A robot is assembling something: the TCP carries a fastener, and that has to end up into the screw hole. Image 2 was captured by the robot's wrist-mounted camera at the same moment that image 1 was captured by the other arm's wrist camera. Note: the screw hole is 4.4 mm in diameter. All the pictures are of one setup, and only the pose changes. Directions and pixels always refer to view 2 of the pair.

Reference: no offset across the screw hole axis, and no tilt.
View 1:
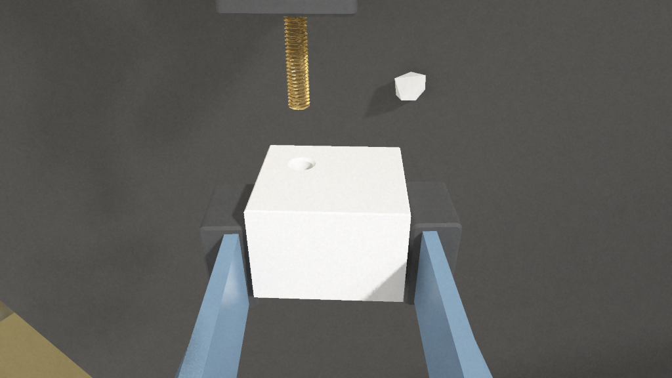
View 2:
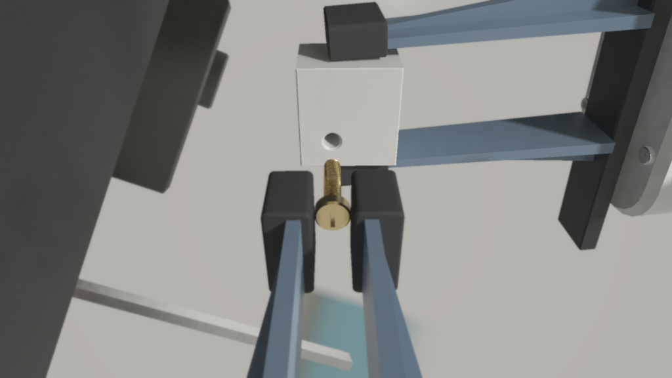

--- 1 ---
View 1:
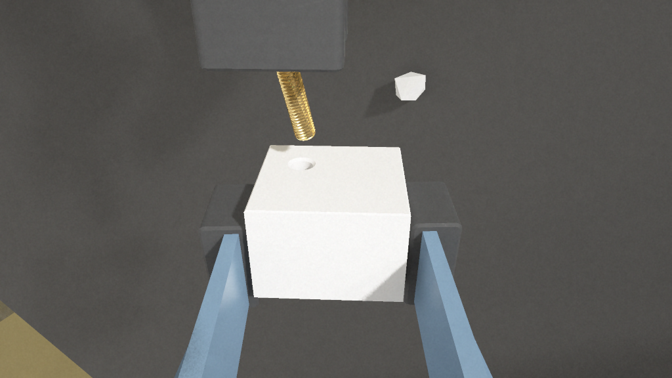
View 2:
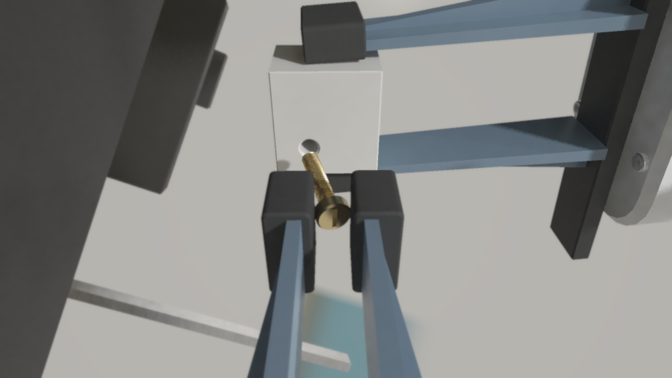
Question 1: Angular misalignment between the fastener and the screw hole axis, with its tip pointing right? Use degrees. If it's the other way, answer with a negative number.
-17

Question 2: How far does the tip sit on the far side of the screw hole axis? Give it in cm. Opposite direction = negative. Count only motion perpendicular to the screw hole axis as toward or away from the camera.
-0.11

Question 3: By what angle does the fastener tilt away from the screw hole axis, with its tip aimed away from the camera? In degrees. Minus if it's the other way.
-7

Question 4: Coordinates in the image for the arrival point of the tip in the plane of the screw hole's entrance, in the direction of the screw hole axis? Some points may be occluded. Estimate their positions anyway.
(310, 144)

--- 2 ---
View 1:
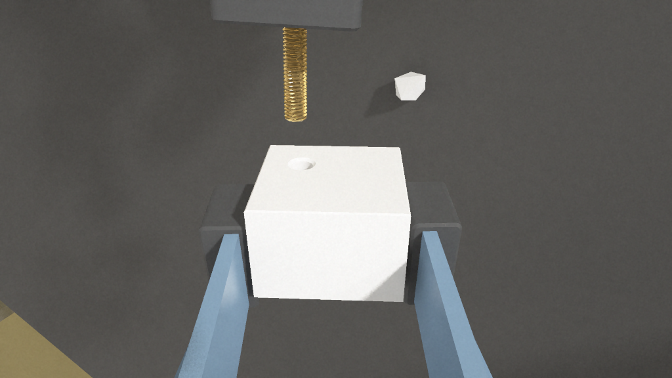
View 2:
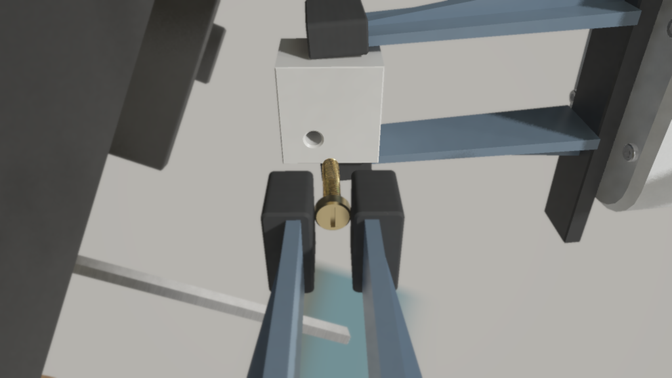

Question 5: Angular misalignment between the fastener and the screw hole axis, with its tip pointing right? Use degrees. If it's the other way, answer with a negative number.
-1

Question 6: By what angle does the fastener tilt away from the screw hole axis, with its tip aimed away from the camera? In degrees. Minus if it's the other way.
2

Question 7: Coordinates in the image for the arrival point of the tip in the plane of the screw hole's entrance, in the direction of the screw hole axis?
(330, 139)

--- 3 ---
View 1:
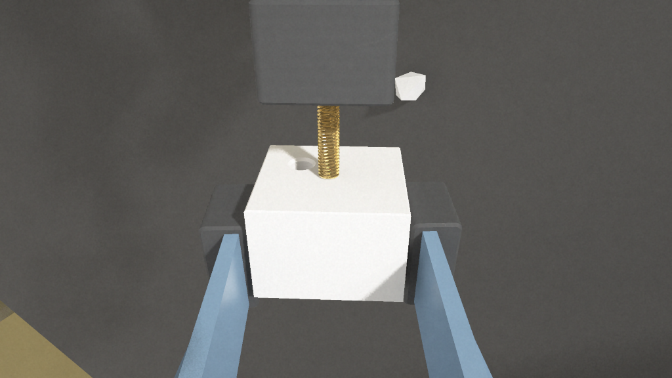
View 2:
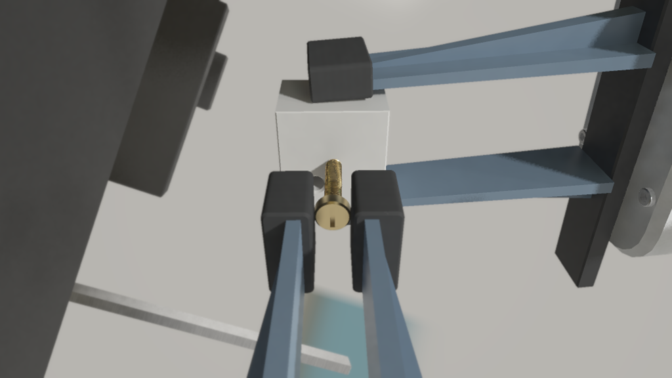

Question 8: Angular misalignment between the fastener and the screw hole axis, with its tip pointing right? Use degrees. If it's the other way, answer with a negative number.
1

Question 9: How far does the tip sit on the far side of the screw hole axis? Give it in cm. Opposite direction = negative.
-0.57

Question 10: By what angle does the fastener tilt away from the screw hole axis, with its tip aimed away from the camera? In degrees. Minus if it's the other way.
0

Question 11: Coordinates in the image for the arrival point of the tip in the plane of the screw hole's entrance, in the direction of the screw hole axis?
(333, 165)

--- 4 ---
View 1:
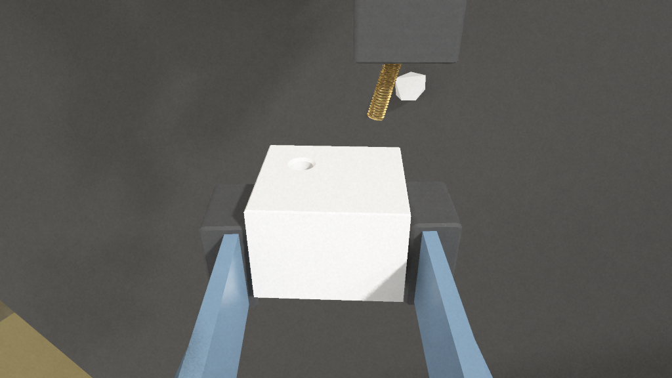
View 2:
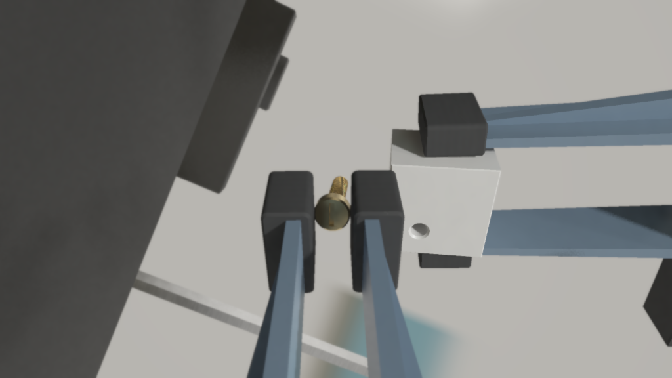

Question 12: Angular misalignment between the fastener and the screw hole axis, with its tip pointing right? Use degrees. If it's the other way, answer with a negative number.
-1

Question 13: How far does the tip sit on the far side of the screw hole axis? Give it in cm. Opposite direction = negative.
-1.48

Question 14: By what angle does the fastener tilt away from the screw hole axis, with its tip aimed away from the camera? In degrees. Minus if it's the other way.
15

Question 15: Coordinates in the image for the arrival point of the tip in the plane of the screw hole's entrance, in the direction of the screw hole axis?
(341, 179)
